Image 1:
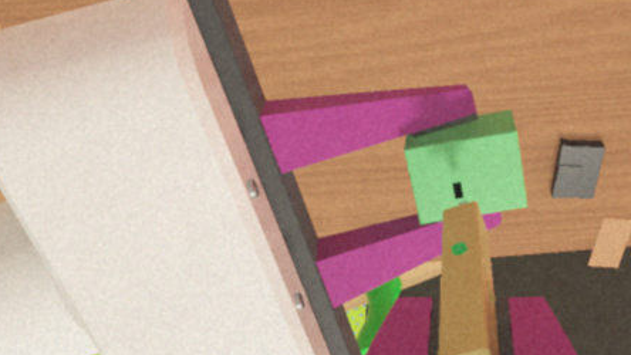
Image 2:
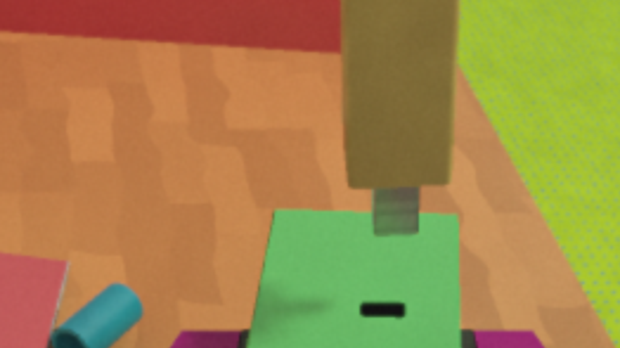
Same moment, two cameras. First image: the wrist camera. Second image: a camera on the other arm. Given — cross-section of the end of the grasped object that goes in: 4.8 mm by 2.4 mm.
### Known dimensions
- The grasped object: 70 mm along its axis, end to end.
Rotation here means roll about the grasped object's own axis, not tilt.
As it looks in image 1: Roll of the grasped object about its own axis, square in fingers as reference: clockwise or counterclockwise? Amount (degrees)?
17° counterclockwise
